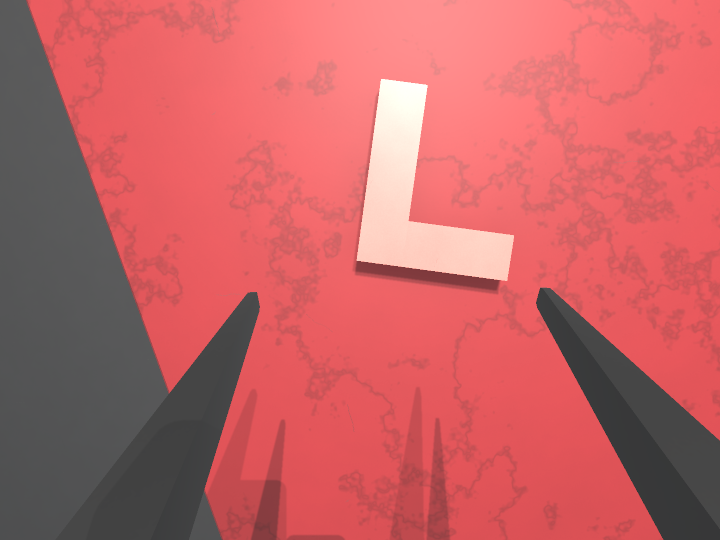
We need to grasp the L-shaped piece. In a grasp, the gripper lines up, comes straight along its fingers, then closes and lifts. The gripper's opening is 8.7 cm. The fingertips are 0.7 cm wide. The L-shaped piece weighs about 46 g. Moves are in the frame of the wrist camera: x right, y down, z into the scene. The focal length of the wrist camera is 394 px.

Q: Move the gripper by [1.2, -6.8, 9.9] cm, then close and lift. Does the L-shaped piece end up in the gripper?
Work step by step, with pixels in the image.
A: Open fingertips: [324, 165] and [479, 162]
Their height above the table: 1.1 cm
Way in: clear.
The fingers overlap it by 0.4 cm from their tips.
Width at the pads: 2.7 cm
Once gripped, the pads press on it about 15° from head-on.
Weight: about 46 g
Center of mass: [415, 203]
The pads can hold that.
Answer: Yes
